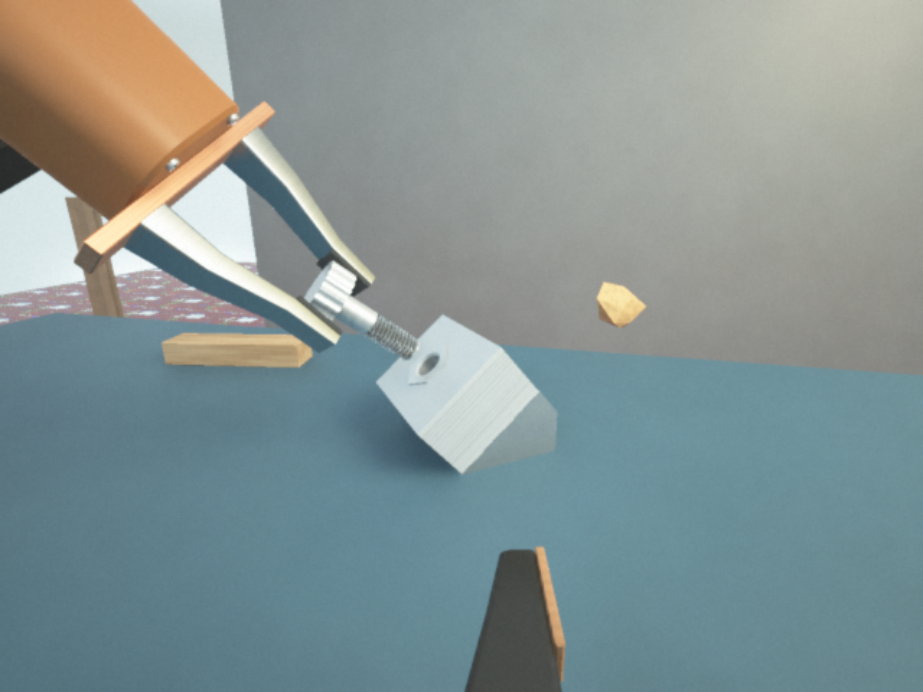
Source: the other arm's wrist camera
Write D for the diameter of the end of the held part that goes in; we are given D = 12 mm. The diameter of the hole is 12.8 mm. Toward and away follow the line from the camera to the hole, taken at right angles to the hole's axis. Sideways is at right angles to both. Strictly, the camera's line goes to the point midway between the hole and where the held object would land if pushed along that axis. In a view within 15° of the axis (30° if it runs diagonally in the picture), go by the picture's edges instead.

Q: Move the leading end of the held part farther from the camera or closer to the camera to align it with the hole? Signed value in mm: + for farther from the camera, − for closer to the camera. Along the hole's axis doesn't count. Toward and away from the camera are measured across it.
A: -0.6
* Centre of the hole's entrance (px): (427, 364)
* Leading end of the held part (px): (412, 350)
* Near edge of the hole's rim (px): (432, 368)
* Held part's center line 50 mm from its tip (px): (319, 292)
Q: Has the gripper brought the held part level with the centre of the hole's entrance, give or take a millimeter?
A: No
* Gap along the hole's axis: 10.3 mm
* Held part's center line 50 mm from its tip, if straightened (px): (336, 274)
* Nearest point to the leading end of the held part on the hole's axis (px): (413, 350)
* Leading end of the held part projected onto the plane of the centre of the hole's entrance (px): (426, 364)
